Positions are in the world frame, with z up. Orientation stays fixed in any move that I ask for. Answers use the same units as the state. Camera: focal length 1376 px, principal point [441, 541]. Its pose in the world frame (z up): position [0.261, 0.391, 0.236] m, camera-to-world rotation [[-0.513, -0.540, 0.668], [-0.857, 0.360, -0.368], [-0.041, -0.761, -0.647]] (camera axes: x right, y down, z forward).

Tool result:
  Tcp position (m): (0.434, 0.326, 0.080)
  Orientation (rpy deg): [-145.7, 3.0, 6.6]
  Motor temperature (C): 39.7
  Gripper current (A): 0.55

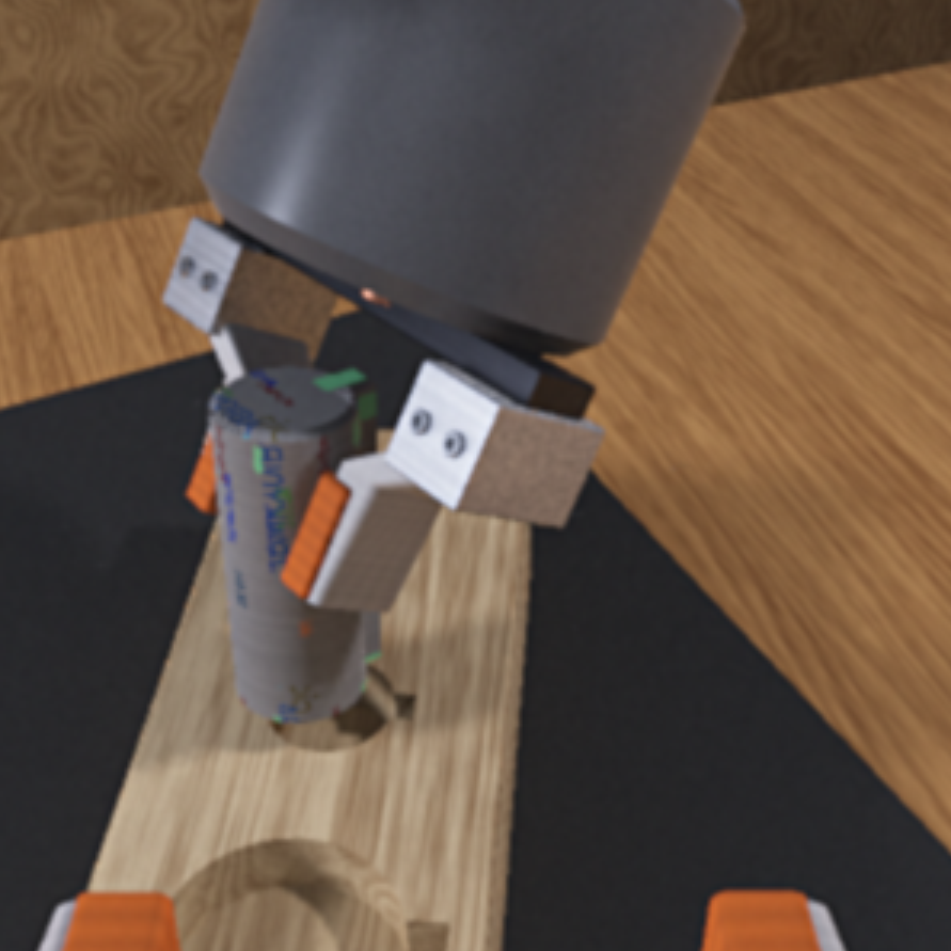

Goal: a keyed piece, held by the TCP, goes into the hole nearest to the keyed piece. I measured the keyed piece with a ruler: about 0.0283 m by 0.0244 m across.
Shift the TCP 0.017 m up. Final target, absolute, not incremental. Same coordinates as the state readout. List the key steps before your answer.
Now at (0.434, 0.326, 0.080)
Move by (0.000, 0.000, 0.017)
x: 0.434 + 0.000 = 0.434
y: 0.326 + 0.000 = 0.326
z: 0.080 + 0.017 = 0.097
Answer: (0.434, 0.326, 0.097)
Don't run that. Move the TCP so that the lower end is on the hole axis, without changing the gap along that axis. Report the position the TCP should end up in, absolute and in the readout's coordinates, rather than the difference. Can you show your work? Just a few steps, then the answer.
Now at (0.434, 0.326, 0.080)
Move by (-0.001, -0.005, 0.000)
x: 0.434 - 0.001 = 0.433
y: 0.326 - 0.005 = 0.321
z: 0.080 + 0.000 = 0.080
Answer: (0.433, 0.321, 0.080)
